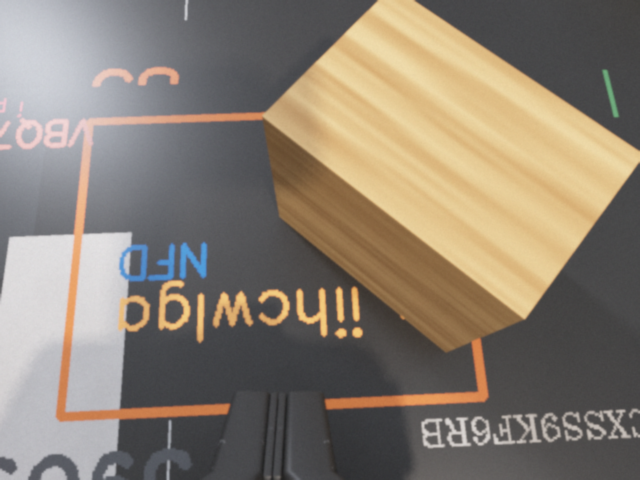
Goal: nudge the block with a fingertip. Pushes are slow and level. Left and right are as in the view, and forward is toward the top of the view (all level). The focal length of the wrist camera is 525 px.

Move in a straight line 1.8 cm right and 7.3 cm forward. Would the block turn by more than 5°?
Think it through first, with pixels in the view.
The push goes from (280, 428) to (362, 110).
In the view, it goes mostly up.
The center of mass is at (422, 192). Projected to the push's height, it's at (434, 168).
The push's line passes left of the center of mass.
Pushing up, left of the center of mass, turns it clockwise.
Answer: Yes

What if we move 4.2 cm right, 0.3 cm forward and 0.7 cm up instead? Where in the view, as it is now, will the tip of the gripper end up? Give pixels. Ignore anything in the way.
(499, 411)

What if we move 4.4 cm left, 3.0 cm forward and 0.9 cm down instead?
(96, 290)

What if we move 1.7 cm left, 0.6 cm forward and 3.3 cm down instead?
(222, 401)
